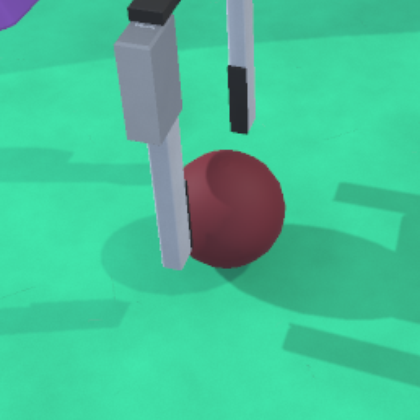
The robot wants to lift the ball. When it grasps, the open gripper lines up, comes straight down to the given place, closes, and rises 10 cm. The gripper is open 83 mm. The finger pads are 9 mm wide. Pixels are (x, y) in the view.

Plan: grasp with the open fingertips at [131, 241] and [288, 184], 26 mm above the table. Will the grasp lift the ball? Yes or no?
Yes
